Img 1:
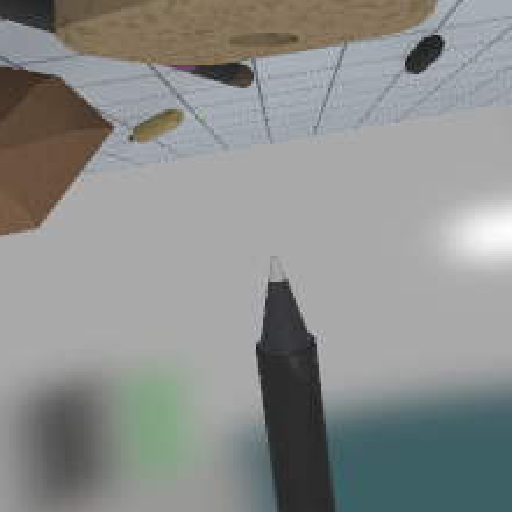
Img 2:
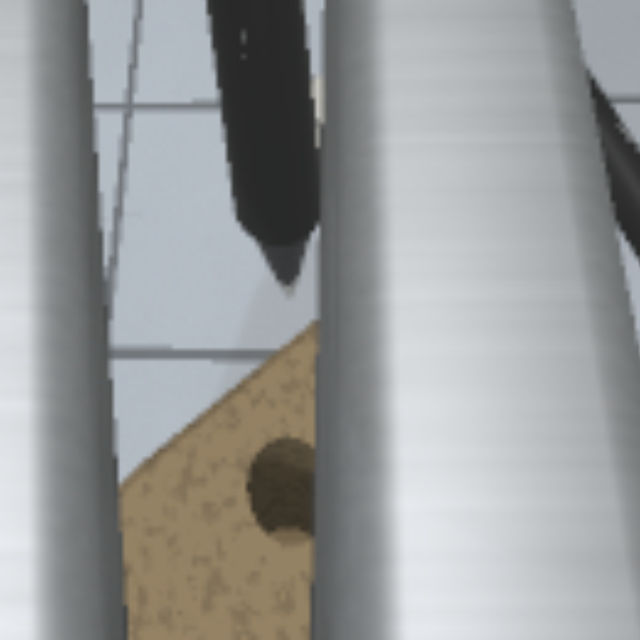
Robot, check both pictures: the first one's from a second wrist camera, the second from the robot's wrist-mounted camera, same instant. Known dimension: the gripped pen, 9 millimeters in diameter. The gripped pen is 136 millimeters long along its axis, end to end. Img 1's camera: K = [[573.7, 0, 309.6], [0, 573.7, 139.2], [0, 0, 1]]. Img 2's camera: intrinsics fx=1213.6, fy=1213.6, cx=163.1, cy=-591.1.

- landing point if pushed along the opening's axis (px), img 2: [290, 442]
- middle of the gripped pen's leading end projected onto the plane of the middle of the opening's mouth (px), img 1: [264, 46]
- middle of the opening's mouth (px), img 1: [263, 40]
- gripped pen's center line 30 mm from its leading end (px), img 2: [264, 76]
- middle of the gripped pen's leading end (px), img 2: [289, 294]

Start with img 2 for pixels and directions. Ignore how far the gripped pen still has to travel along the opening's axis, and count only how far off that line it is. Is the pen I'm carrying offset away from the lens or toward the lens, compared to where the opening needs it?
It's offset away from the lens.

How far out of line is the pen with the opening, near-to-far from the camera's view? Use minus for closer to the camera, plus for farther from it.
+4.3 mm
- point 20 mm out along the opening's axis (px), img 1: [270, 183]

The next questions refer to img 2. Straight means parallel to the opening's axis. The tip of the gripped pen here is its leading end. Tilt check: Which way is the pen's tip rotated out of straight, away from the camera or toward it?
The tip is rotated 7° toward the camera.

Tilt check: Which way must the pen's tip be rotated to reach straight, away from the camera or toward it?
The tip must be rotated 7° away from the camera.
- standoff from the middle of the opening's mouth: 30.9 mm
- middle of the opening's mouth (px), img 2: [290, 489]
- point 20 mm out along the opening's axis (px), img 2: [289, 397]
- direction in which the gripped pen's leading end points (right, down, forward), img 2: [0.12, 0.93, 0.34]

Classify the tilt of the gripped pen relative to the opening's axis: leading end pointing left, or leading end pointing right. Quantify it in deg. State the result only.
right, 4°

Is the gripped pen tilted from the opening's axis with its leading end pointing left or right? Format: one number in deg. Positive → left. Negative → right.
-4
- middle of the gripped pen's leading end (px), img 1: [274, 256]
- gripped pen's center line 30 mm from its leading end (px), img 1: [298, 448]
